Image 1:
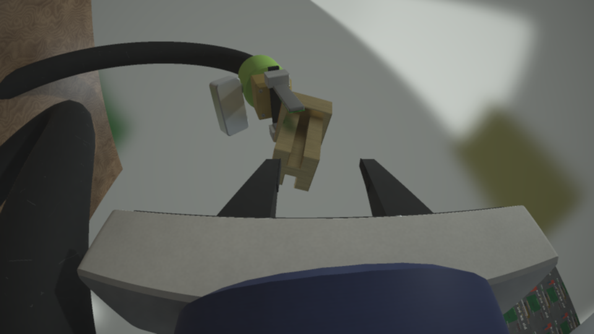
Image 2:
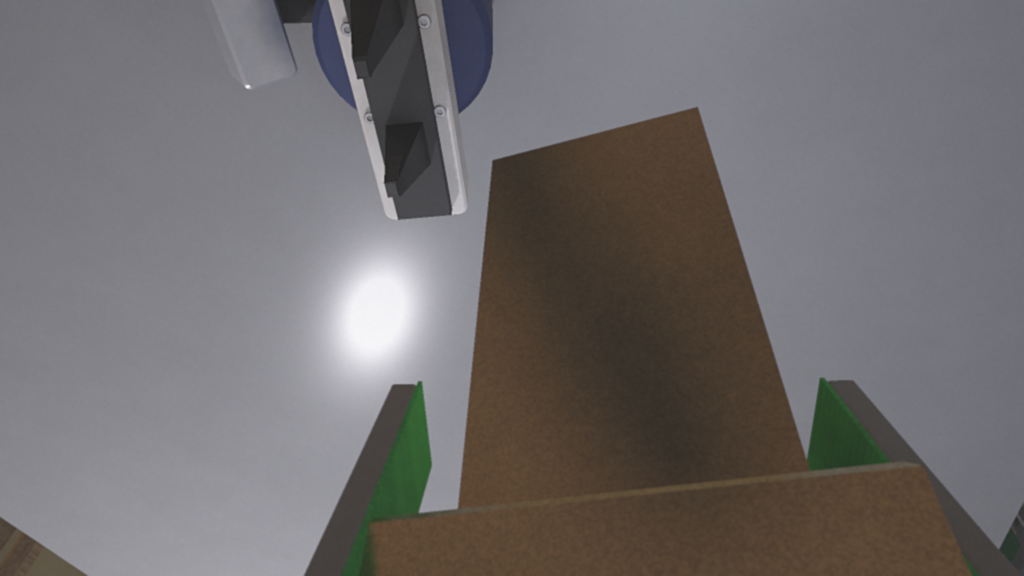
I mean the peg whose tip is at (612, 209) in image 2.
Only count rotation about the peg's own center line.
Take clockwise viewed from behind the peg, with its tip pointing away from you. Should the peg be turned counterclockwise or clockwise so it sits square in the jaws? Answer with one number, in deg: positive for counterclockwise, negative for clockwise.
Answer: -15

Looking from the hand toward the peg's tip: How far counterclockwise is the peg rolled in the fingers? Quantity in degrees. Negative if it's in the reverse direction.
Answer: 15

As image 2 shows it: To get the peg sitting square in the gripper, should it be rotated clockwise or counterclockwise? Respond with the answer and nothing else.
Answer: clockwise
